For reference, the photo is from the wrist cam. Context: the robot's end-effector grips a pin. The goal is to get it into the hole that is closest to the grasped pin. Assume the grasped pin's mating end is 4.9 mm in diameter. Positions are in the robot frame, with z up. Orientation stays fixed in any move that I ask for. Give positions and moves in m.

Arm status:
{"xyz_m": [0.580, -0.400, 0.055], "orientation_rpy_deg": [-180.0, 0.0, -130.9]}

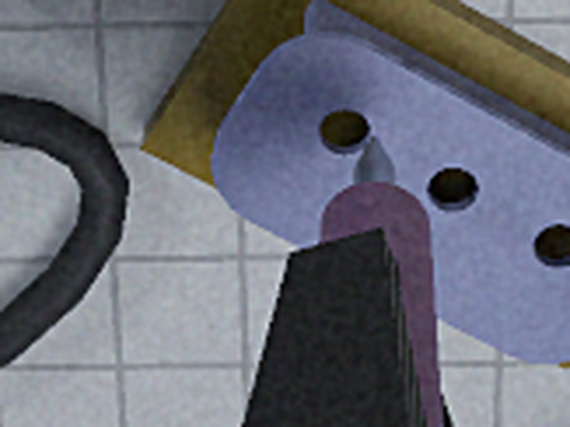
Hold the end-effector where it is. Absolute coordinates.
[0.580, -0.400, 0.055]

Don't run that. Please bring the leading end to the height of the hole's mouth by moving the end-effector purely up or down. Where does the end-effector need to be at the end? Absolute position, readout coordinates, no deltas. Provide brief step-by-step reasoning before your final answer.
Now at [0.580, -0.400, 0.055]
Move by [0.000, 0.000, -0.003]
x: 0.580 + 0.000 = 0.580
y: -0.400 + 0.000 = -0.400
z: 0.055 - 0.003 = 0.052
=> [0.580, -0.400, 0.052]

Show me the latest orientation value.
[-180.0, 0.0, -130.9]
